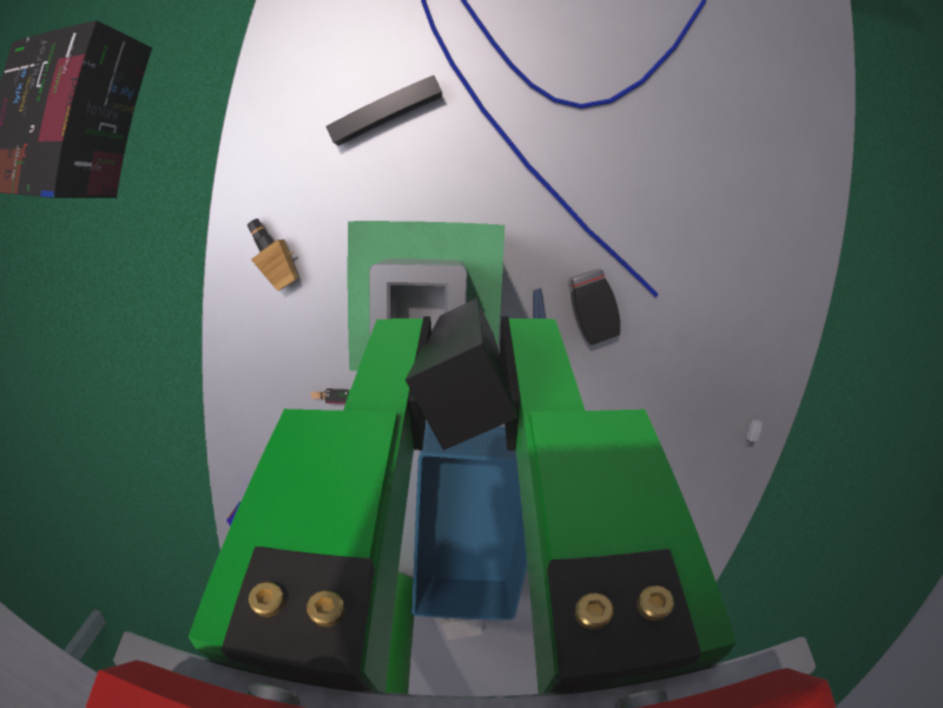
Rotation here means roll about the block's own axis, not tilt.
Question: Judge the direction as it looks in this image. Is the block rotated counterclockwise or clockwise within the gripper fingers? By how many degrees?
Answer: 25.6° counterclockwise
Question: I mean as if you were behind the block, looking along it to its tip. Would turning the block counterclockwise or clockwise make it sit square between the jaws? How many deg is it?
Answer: 25.6° clockwise
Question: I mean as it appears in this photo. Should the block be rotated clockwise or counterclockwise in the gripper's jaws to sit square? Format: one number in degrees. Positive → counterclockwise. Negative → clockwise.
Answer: -25.6
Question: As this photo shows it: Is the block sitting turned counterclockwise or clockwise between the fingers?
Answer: counterclockwise
